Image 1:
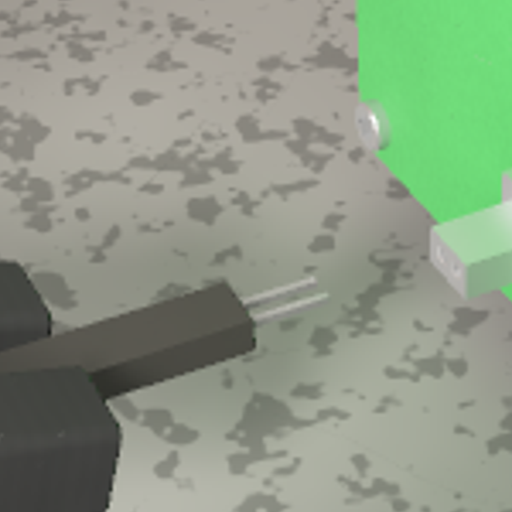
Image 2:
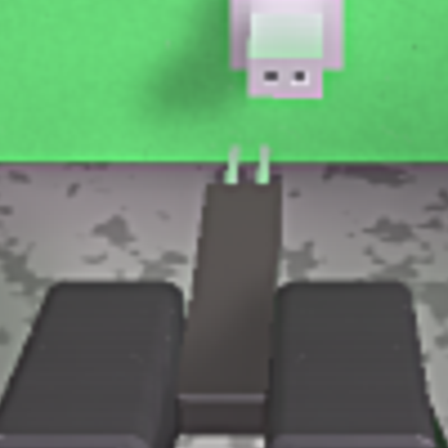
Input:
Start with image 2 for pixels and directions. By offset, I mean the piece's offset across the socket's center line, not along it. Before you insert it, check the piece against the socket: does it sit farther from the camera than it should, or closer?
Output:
Farther

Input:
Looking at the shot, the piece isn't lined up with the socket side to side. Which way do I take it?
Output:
Right
